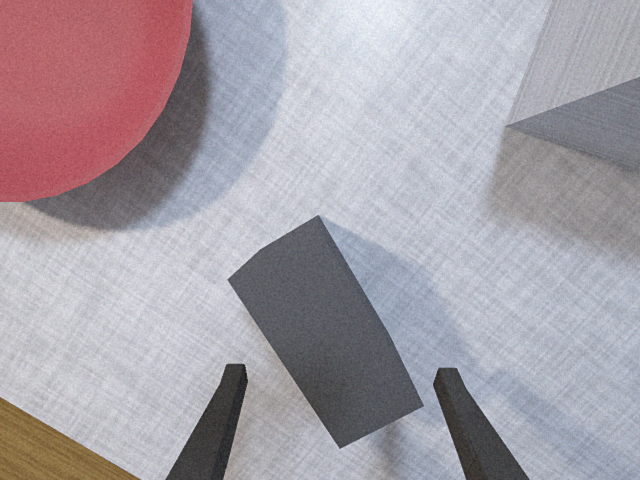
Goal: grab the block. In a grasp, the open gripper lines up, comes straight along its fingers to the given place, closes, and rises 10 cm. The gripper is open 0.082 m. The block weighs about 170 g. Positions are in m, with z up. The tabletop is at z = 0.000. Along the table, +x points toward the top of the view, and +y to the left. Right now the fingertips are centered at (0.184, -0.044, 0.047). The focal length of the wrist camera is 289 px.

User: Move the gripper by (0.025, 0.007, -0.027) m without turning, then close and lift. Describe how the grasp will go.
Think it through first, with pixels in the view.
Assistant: Open fingertips: (245, 295) and (404, 298)
Their height above the table: 0.019 m
Way in: clear.
The fingers overlap it by 0.044 m from their tips.
Width at the pads: 0.058 m
Once gripped, the pads press on it about 10° from head-on.
Weight: about 170 g
Center of mass: (327, 313)
The pads can hold that.
Answer: It's held firmly, and lifts cleanly.

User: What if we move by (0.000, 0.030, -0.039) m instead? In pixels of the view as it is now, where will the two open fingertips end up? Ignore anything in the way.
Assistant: (211, 331) and (355, 333)

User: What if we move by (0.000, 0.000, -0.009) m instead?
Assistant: (251, 361) and (427, 364)

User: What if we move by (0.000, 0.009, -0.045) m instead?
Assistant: (251, 325) and (390, 328)

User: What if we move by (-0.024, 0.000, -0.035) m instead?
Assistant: (264, 374) and (408, 377)
